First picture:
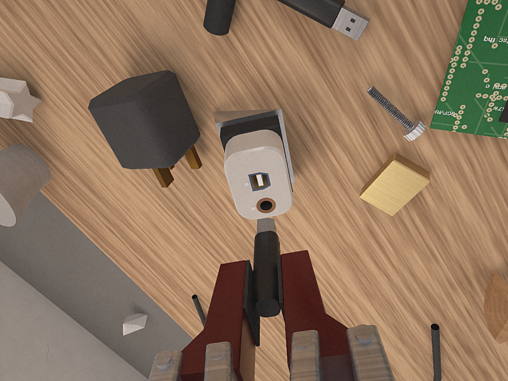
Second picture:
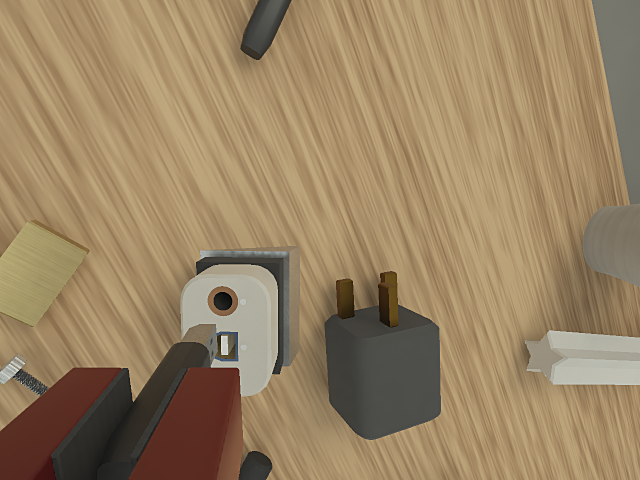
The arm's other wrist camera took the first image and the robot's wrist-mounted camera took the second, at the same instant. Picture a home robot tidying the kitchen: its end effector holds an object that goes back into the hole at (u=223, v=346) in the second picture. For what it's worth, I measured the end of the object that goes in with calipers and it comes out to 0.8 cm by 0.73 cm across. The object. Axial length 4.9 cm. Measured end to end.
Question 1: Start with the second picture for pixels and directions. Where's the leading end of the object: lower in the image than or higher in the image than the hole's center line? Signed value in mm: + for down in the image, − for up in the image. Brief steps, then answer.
Tip at [203, 337], hole at [223, 346]
Gap along the axis ≈ 20.0 mm
Pushed straight in, it lands at [222, 314]
Its miss has a component of 31.8 px up in the image
Scale that way ≈ 3.0 px/mm
Offset = 31.8 / 3.0 = 10.6 mm
=> -10.6

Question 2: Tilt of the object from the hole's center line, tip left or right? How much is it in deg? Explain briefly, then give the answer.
Tip at [203, 337]
30 mm back along its center line: [164, 407]
If it were straight, that would be at [158, 389]
The difference has a component of 4.4 px right
At about 4.86 px/mm, that's 4.4 / 4.86 = 0.9 mm
Its tail end leans asin(0.9 / 30) = 2° that way, so its tip points left
=> left, 2 degrees

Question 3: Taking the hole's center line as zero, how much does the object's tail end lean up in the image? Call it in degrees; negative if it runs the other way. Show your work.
Tip at [203, 337]
30 mm back along its center line: [164, 407]
If it were straight, that would be at [158, 389]
The difference has a component of 18.3 px down in the image
At about 4.65 px/mm, that's 18.3 / 4.65 = 3.9 mm
Its tail end leans asin(3.9 / 30) = 7° that way, so its tip points up in the image
=> -7

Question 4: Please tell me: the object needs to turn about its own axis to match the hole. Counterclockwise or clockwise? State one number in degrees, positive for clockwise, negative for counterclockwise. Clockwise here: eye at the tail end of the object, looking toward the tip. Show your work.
Across its tip, its midline runs from [190, 337] to [217, 337]
Matched to the hole, that would run from [190, 336] to [217, 337]
So it's rolled about 0°
=> 0
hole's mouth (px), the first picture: [259, 181]
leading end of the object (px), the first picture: [267, 225]
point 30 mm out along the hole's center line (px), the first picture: [263, 221]
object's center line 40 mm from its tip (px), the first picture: [267, 288]
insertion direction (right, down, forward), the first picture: [-0.03, -0.58, 0.82]
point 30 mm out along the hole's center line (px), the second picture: [193, 391]
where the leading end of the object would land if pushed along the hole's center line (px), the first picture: [264, 198]
